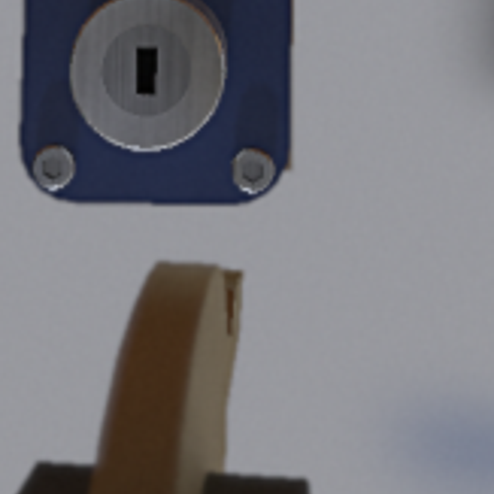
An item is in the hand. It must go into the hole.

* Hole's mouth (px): (146, 70)
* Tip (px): (229, 279)
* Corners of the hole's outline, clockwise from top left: (136, 46), (157, 46), (156, 94), (135, 94)
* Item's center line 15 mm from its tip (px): (209, 371)
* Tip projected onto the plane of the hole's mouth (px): (237, 155)
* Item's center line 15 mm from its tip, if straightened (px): (223, 365)

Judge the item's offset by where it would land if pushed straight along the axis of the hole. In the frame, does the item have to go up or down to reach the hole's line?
It has to go up in the frame.

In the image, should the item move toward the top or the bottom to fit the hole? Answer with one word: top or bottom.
top

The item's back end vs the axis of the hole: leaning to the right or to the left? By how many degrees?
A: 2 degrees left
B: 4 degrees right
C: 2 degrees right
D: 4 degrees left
D

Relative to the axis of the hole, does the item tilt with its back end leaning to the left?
Yes

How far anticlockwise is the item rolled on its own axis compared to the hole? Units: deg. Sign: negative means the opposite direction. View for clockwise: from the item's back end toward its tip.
0

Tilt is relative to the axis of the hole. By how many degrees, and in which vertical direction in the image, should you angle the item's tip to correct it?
2° down

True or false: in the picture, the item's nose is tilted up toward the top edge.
True
